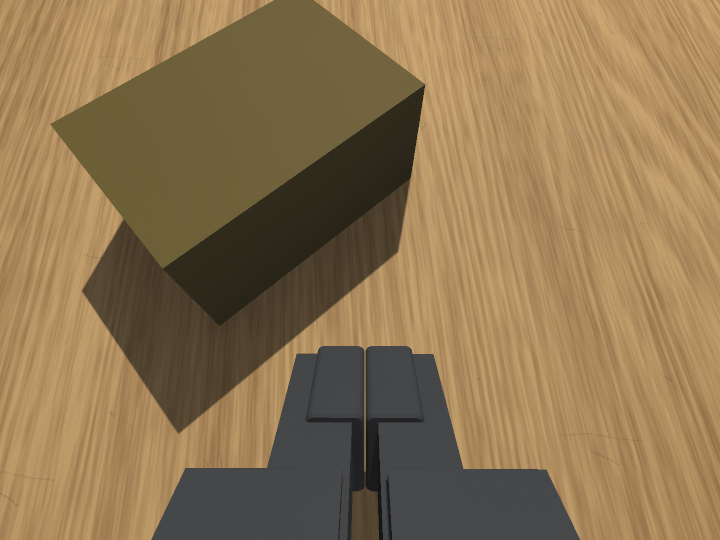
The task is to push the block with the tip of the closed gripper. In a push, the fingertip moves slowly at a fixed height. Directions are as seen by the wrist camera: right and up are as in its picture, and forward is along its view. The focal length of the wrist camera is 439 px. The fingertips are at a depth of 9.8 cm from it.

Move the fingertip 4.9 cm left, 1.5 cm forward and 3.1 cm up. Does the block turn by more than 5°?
Yes.
